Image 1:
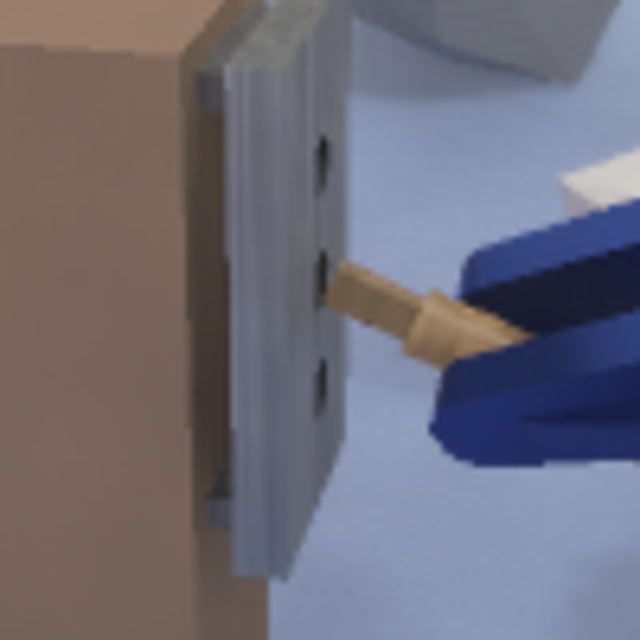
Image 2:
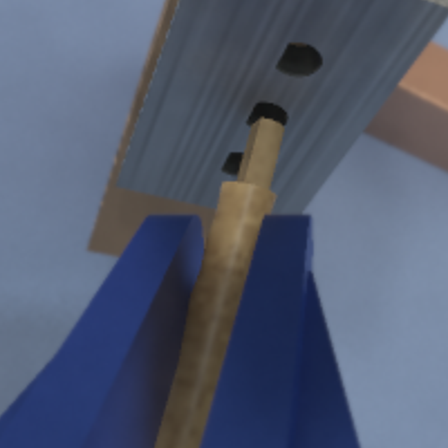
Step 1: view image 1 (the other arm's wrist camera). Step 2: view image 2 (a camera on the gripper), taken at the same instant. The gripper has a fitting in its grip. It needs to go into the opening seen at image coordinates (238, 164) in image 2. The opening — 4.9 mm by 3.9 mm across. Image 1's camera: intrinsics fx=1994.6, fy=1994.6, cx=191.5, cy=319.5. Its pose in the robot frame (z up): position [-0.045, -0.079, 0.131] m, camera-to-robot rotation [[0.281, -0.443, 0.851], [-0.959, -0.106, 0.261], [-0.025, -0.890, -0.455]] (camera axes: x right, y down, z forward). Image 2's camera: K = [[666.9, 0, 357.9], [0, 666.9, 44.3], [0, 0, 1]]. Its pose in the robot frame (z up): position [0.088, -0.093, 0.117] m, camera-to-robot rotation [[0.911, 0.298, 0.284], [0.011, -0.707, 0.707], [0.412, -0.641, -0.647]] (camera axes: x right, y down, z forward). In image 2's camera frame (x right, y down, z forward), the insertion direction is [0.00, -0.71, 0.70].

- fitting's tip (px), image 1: (332, 280)

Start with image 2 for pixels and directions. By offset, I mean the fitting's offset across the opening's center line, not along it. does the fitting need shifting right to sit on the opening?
no

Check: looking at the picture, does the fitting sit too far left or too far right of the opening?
Too far right
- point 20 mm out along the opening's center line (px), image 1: (553, 414)
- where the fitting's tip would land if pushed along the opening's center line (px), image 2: (267, 118)
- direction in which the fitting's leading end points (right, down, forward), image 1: [-0.90, -0.43, 0.11]

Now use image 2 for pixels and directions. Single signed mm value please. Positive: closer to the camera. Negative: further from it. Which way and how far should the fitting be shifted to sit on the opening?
-10
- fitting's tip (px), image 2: (266, 124)
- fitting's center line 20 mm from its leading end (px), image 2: (218, 308)
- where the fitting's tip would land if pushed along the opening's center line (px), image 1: (322, 279)
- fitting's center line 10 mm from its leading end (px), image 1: (440, 331)

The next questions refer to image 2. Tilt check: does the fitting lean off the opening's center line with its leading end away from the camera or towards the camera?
towards
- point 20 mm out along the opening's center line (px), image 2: (213, 325)
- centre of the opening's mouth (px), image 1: (321, 388)

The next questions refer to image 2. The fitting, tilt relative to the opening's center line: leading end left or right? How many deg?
7 degrees right

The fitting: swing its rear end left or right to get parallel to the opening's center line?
right

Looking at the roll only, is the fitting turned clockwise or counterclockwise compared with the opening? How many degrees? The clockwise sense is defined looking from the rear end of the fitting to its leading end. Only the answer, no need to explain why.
4 degrees clockwise
